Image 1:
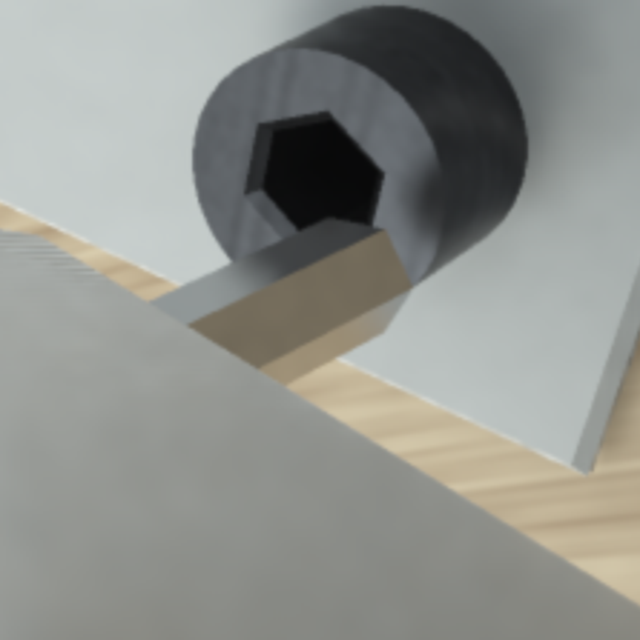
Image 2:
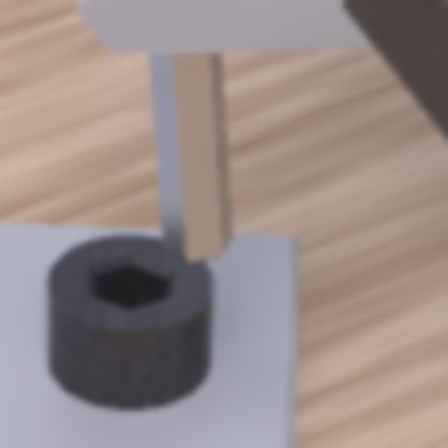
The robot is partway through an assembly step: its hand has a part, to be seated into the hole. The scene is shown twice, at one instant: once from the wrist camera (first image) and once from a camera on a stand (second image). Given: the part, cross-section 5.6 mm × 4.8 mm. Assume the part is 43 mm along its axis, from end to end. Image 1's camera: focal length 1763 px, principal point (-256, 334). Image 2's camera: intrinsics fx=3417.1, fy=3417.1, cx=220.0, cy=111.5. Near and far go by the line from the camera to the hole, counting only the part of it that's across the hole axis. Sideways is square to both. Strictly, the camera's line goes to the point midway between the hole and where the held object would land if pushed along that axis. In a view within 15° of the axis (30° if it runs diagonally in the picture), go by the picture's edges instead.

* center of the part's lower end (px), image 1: (361, 273)
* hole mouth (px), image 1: (311, 184)
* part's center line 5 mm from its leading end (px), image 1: (290, 308)
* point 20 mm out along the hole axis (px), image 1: (41, 342)
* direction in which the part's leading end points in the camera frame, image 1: [0.78, -0.32, 0.54]
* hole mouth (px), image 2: (130, 281)
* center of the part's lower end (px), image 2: (198, 246)
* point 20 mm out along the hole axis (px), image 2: (135, 64)
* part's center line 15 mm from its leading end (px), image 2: (187, 79)
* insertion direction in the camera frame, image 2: [-0.03, 0.84, 0.54]
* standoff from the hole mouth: 4 mm
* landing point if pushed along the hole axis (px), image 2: (197, 290)
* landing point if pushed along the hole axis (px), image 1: (410, 240)
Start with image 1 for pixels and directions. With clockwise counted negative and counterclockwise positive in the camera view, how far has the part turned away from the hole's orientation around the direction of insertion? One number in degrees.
-16.2°
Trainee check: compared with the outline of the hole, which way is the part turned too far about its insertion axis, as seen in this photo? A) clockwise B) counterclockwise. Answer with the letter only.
A
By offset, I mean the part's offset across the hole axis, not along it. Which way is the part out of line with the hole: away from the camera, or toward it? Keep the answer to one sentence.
It is out of line toward the camera.
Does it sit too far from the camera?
No.
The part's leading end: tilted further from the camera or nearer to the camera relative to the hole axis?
nearer
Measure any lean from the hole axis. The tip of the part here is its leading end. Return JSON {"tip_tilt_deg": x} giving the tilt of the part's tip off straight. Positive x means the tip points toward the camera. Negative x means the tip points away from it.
{"tip_tilt_deg": 2.1}
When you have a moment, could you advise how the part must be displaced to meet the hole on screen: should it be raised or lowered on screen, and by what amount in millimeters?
Raised, 5 mm
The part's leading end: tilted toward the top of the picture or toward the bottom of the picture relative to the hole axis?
down
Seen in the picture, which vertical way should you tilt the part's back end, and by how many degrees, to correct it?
Down, 4.4°
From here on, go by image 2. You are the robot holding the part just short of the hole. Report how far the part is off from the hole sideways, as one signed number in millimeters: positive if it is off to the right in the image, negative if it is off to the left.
+5 mm
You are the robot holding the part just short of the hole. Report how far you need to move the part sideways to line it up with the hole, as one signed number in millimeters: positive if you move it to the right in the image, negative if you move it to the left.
-5 mm
